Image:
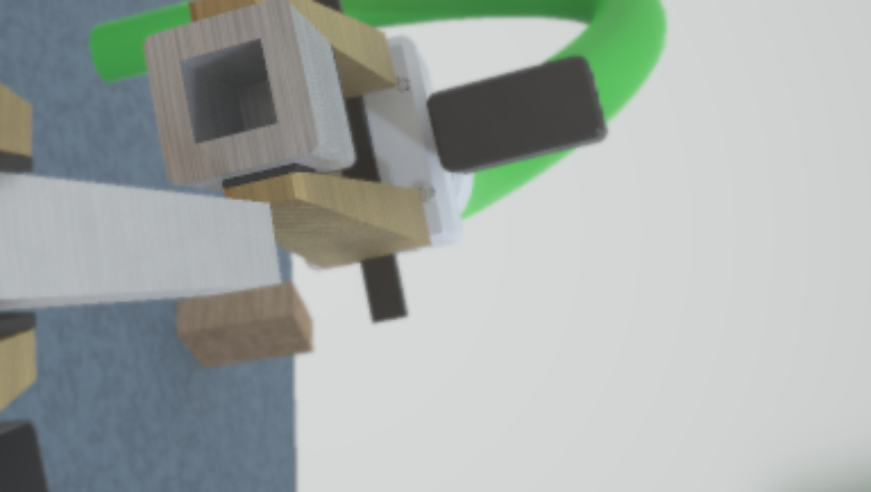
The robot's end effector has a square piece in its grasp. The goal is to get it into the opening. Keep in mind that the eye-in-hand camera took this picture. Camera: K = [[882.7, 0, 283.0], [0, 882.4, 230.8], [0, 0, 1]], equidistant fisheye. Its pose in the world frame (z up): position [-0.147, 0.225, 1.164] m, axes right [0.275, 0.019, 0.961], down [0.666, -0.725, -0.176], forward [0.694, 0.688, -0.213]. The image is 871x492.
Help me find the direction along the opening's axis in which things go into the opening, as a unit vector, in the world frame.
[0.74, 0.67, 0.05]
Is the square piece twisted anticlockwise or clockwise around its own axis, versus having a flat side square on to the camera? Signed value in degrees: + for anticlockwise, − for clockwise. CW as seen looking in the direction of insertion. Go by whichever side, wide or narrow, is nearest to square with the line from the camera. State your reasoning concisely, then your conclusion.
Across its tip, its midline runs from (235, 210) to (246, 289)
Square to the camera, that would run from (241, 210) to (240, 289)
So it's rolled about 10° anticlockwise
Answer: 10
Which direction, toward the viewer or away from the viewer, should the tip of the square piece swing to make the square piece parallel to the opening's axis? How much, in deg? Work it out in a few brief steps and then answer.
Tip at (241, 250)
50 mm back along its center line: (39, 246)
If it were straight, that would be at (105, 258)
The difference has a component of 70.3 px away from the viewer
At about 7.52 px/mm, that's 70.3 / 7.52 = 9.3 mm
Its tail end leans asin(9.3 / 50) = 11° that way, so its tip points toward the viewer
Answer: Away, 11 degrees
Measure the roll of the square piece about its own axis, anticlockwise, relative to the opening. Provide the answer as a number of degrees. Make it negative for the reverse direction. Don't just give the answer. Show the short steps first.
Across its tip, its midline runs from (235, 210) to (246, 289)
Matched to the opening, that would run from (234, 211) to (247, 289)
So it's rolled about 2° clockwise
Answer: -2
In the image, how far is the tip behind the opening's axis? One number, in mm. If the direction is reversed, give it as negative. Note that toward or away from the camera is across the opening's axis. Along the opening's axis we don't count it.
-8.9
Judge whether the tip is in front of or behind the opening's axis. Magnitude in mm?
In front, 8.9 mm
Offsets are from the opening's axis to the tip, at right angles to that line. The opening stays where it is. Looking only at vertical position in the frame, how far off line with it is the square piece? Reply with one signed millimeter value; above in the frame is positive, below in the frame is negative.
-25.8 mm
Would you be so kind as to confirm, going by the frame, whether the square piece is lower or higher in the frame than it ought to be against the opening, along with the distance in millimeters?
Lower, 25.8 mm
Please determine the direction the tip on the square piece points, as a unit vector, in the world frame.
[0.76, 0.61, 0.23]
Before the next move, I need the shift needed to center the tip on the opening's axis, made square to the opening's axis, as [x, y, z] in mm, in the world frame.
[-18.3, 20.2, 1.8]
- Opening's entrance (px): (227, 91)
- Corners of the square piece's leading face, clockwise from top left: (201, 218), (270, 203), (282, 283), (212, 295)
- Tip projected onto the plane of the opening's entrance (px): (244, 249)
